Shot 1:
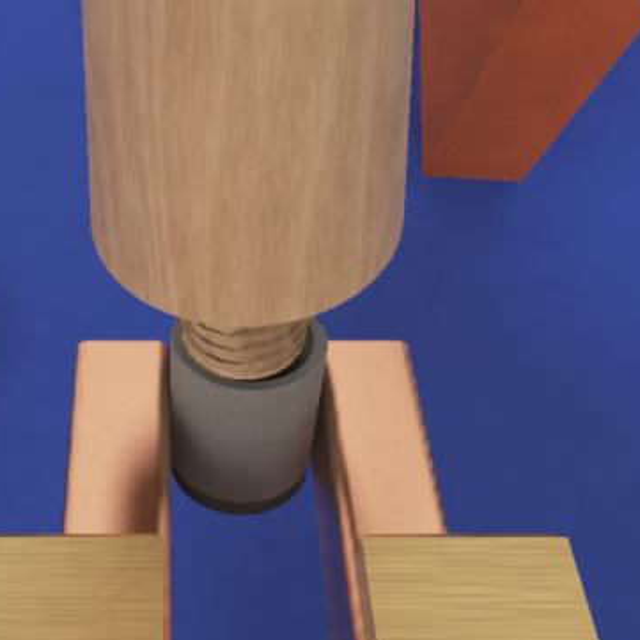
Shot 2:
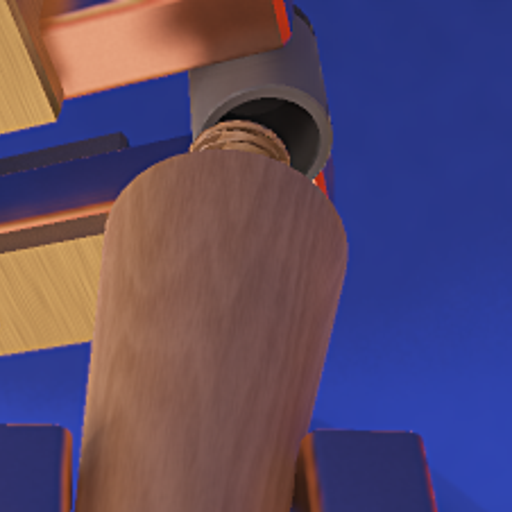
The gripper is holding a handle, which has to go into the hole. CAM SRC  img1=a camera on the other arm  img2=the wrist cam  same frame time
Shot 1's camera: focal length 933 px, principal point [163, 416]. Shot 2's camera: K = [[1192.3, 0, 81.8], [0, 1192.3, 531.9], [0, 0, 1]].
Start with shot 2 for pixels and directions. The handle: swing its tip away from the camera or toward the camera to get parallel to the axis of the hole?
Toward
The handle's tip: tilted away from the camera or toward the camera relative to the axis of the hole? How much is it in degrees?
Away, 2.8 degrees
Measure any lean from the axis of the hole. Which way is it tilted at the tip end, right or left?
right
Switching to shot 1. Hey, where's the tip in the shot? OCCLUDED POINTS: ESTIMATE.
[244, 333]
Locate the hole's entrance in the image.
[249, 337]
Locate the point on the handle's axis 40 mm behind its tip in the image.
[245, 54]
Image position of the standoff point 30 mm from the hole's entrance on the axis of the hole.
[267, 131]
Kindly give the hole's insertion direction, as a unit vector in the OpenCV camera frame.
[0.00, 0.69, 0.72]
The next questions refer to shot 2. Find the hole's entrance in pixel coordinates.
[263, 147]
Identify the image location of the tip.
[238, 164]
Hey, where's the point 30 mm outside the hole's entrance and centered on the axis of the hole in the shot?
[279, 281]
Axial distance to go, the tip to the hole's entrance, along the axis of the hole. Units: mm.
3.8 mm
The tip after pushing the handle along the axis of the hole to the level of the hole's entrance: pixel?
[237, 148]
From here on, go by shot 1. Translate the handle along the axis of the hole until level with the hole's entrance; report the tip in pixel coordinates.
[242, 355]
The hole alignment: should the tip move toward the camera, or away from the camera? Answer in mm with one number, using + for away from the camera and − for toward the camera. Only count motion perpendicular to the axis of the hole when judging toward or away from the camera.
3.8
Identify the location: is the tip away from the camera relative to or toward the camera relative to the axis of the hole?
Toward
